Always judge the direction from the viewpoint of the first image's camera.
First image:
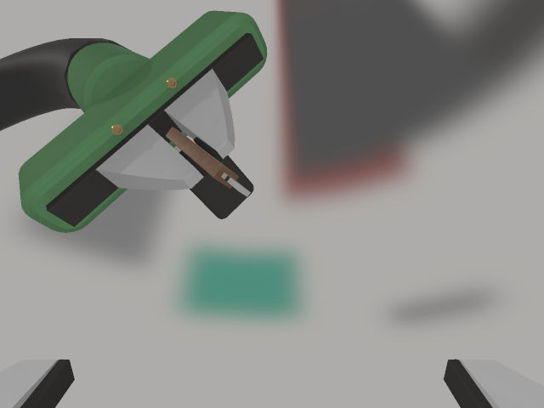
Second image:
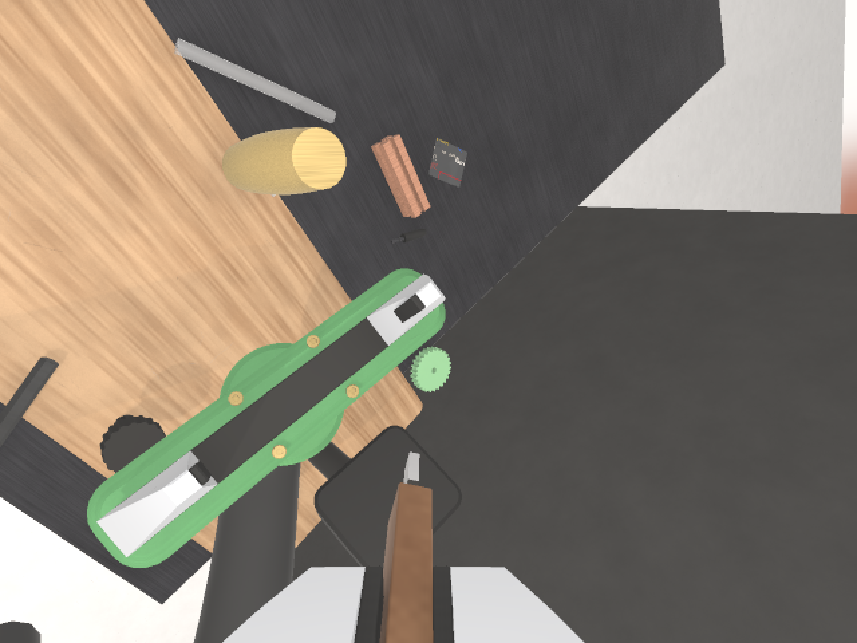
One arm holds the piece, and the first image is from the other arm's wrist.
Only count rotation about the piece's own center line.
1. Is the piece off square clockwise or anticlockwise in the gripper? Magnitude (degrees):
anticlockwise, 14°
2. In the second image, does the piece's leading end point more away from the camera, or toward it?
away
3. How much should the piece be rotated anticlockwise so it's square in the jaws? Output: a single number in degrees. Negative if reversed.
-14
